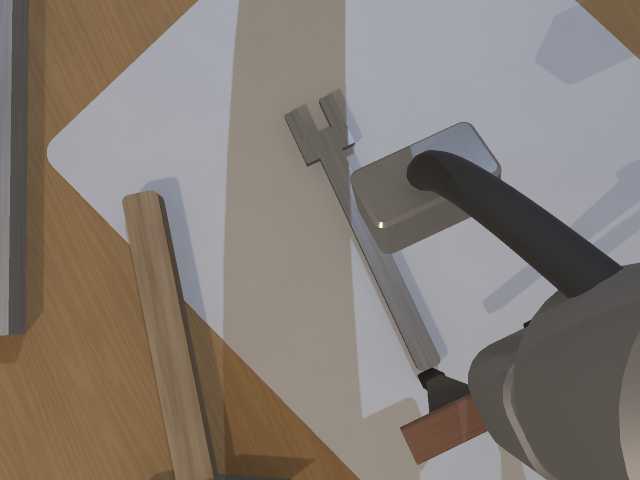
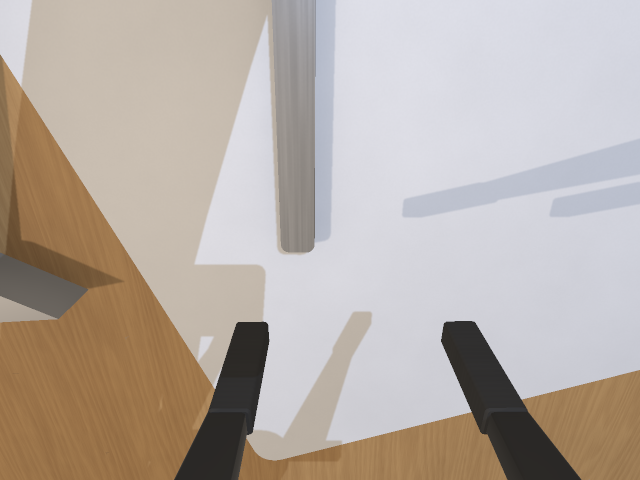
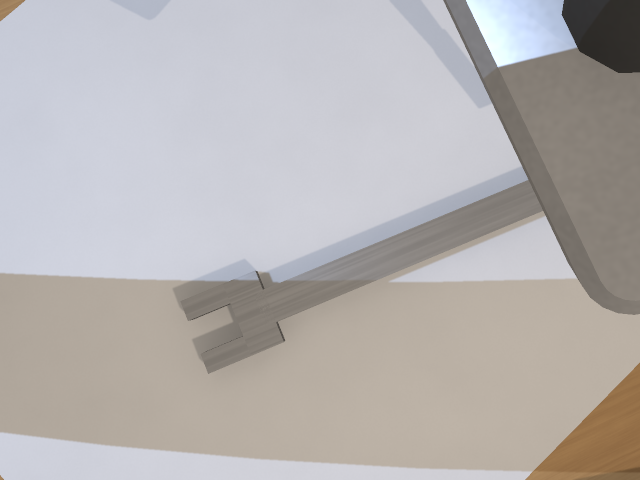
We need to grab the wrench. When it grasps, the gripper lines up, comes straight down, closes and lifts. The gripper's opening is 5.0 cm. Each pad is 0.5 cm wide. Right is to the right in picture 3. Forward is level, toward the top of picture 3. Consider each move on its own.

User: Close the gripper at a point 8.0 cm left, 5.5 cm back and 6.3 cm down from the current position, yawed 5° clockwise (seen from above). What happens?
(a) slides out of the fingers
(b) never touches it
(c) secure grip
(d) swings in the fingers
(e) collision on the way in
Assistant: c

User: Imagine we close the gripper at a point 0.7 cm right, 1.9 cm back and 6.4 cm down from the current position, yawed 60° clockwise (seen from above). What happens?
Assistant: It slips out as the fingers close.

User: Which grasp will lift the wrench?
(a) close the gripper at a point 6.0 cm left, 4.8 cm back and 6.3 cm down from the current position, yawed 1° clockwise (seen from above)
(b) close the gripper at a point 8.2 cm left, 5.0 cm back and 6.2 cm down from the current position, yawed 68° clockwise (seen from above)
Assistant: (a)

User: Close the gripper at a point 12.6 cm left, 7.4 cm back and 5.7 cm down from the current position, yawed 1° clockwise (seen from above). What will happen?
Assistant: The fingers miss it, and close on air.

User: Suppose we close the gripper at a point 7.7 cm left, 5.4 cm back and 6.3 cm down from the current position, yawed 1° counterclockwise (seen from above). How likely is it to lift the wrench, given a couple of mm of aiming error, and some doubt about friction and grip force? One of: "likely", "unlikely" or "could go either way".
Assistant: likely

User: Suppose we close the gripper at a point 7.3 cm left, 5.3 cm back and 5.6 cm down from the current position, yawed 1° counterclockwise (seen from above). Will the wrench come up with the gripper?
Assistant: No.

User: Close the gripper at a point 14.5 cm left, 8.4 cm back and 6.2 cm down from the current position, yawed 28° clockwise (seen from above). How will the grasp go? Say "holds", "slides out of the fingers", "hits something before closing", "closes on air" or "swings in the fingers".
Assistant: swings in the fingers

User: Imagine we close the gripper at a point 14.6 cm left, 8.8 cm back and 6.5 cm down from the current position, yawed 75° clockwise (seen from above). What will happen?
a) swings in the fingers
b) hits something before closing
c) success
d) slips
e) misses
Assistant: b
